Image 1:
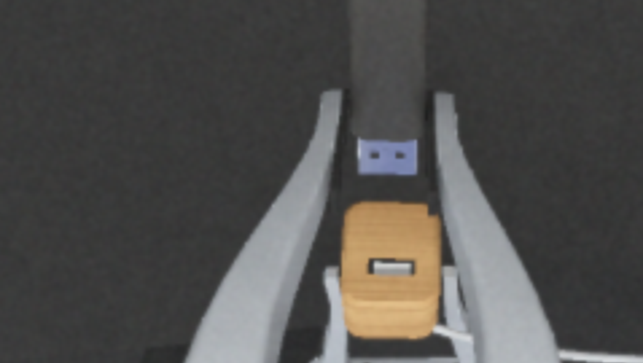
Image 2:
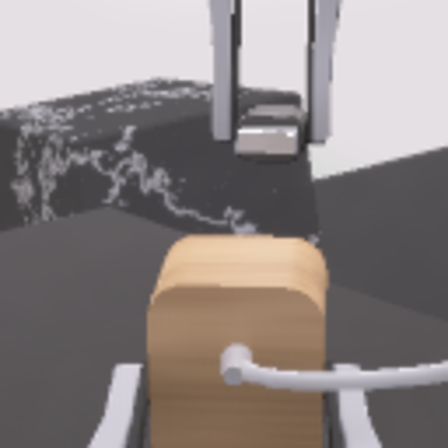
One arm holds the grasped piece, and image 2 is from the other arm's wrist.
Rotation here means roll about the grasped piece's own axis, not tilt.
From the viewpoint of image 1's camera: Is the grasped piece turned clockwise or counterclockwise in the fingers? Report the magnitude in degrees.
0 degrees
